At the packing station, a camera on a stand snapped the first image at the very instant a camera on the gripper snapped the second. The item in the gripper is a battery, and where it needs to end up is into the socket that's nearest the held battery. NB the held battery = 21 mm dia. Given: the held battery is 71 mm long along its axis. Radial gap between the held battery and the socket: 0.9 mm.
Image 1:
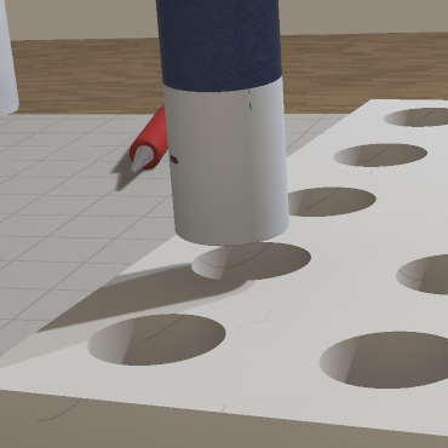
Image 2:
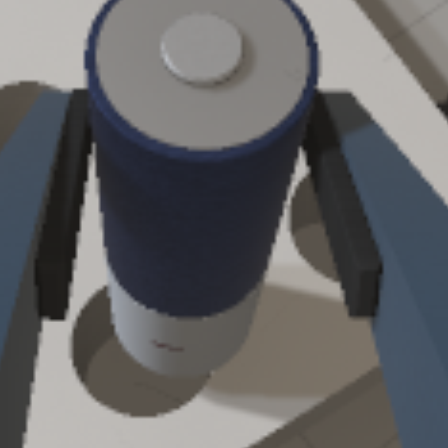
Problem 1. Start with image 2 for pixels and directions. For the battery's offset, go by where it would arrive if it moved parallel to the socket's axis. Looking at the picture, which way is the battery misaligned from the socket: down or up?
Up
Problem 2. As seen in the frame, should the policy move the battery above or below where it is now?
Below
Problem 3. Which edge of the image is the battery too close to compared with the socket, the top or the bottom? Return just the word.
top
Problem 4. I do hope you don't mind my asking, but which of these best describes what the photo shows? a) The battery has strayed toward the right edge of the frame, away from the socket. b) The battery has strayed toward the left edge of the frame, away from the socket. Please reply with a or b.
a
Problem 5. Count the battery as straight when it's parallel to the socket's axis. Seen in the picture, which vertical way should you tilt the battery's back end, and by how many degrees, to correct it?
Down, 2.3°
